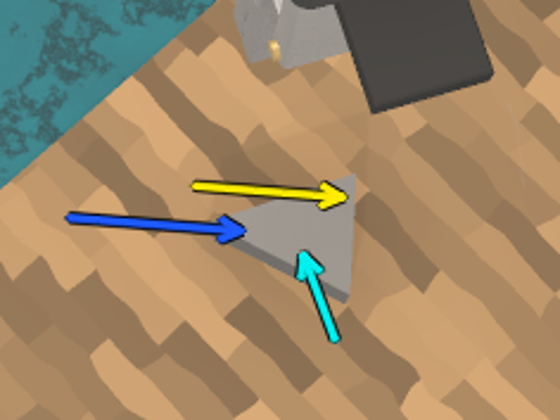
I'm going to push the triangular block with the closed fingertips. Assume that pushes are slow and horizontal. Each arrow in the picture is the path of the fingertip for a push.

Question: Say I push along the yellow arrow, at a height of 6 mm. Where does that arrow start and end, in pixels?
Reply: From [195, 185] to [341, 197]

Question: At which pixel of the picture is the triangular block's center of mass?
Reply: [302, 235]

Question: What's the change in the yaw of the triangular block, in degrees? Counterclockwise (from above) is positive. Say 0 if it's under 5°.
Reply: -10
